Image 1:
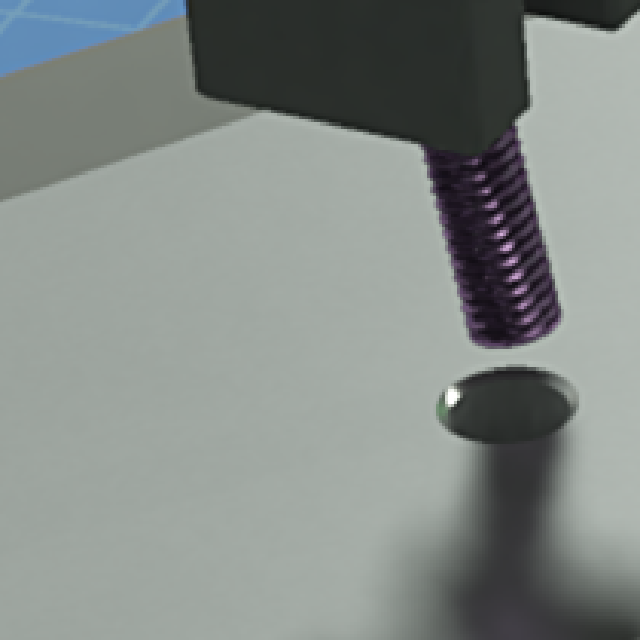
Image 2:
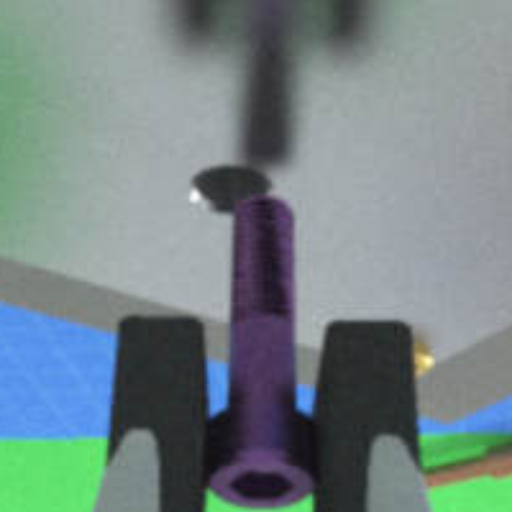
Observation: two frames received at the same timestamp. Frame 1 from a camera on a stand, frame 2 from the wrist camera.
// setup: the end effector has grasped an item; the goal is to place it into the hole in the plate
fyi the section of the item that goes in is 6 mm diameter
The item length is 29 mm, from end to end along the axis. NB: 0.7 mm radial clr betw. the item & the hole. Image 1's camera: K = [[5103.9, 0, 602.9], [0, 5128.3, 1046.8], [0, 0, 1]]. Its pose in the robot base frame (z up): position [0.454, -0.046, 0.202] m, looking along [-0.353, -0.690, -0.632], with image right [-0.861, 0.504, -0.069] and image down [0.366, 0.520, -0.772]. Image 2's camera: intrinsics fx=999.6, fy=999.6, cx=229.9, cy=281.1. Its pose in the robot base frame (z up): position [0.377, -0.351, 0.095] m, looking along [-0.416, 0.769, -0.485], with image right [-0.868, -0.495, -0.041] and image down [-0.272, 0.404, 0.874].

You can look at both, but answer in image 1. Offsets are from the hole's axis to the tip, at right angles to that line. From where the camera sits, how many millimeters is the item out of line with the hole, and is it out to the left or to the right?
0.9 mm, to the right

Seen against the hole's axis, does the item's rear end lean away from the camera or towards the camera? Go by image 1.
away

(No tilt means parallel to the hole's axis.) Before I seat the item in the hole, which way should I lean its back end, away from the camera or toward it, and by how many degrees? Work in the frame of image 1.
Toward the camera, by 6.3 degrees.

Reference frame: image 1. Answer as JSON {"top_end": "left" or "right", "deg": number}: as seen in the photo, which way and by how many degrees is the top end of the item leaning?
{"top_end": "left", "deg": 8.0}

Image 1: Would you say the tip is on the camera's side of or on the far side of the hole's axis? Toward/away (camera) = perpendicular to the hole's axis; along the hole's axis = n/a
far side

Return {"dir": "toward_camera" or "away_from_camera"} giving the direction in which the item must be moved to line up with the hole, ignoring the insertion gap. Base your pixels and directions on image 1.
{"dir": "toward_camera"}
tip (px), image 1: (516, 327)
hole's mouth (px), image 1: (507, 404)
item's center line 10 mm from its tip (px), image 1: (478, 175)
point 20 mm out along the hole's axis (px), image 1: (479, 105)
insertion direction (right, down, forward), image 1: [0.07, 0.77, 0.63]
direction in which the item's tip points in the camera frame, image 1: [0.21, 0.81, 0.54]
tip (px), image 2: (263, 214)
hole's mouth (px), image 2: (231, 190)
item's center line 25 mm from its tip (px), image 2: (261, 442)
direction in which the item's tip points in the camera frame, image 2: [0.03, -0.77, 0.63]
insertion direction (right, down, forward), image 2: [0.04, -0.87, 0.48]
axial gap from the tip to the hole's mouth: 3.3 mm
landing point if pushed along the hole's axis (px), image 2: (264, 186)
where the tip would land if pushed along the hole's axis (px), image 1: (520, 375)

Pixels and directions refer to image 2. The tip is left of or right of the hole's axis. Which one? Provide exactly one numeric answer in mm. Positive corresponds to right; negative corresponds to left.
3.2

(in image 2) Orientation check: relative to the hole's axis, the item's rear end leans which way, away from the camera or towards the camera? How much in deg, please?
towards, 10.2 degrees

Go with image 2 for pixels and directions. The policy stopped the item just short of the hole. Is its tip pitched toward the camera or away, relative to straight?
Its tip is pitched away from the camera.
